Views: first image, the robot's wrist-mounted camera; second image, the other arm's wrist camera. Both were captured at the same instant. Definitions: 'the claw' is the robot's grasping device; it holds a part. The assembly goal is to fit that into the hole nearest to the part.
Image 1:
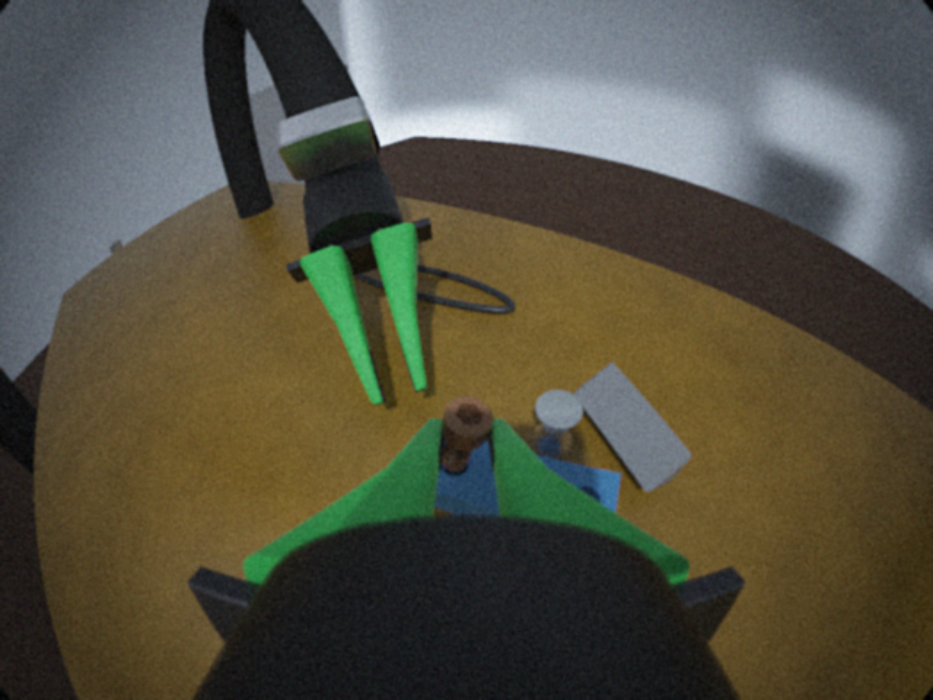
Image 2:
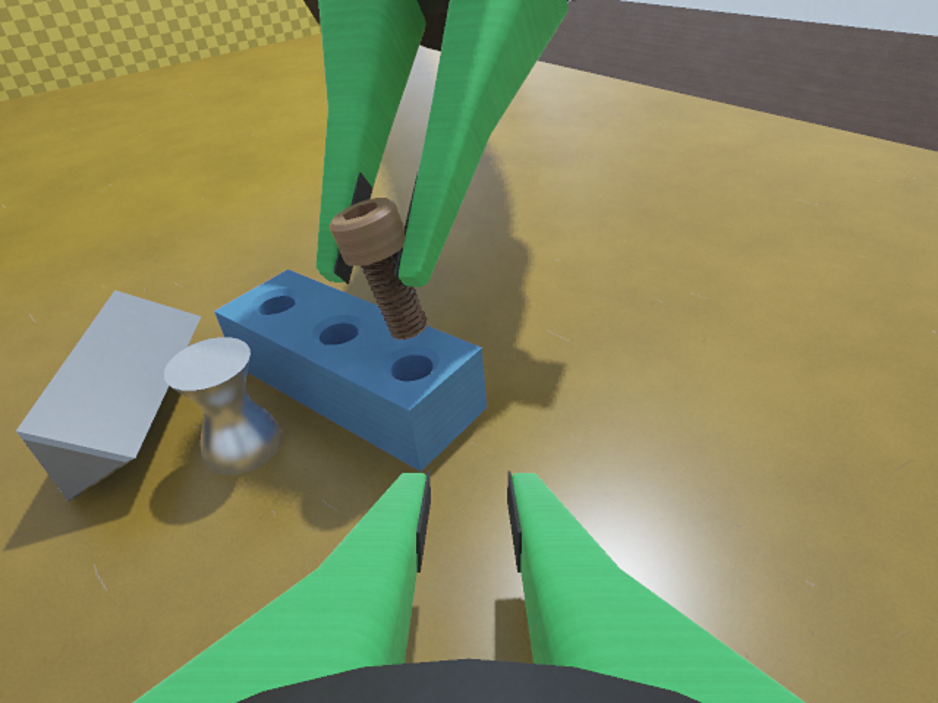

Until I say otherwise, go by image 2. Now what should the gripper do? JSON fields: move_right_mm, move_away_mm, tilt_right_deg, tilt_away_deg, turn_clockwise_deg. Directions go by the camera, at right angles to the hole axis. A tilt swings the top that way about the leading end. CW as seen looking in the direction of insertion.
{"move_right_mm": -1.3, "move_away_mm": -3.7, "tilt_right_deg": 11, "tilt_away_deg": -7, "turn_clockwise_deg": 0}
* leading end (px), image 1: (454, 460)
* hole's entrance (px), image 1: (455, 462)
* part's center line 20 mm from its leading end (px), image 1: (461, 438)
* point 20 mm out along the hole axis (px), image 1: (451, 441)
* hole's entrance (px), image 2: (411, 362)
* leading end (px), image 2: (409, 329)
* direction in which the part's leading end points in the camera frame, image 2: [0.29, 0.80, 0.52]
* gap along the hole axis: 9.7 mm
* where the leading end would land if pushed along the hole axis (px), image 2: (414, 354)
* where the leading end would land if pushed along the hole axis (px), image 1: (456, 469)

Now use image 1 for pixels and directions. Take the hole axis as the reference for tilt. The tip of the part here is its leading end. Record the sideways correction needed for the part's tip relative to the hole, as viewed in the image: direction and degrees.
Right, 13°
